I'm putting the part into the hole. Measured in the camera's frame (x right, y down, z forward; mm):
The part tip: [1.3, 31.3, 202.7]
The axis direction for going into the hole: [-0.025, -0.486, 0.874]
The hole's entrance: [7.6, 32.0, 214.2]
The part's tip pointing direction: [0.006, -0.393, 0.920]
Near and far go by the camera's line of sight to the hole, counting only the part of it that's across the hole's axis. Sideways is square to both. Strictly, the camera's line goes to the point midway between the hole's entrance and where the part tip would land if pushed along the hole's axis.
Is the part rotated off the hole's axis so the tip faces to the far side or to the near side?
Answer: far side

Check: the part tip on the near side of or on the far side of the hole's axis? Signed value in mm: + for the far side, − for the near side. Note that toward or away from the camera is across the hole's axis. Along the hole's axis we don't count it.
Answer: -7

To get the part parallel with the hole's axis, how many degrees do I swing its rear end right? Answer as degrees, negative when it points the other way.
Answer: 1.4

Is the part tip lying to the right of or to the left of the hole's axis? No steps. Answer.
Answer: left
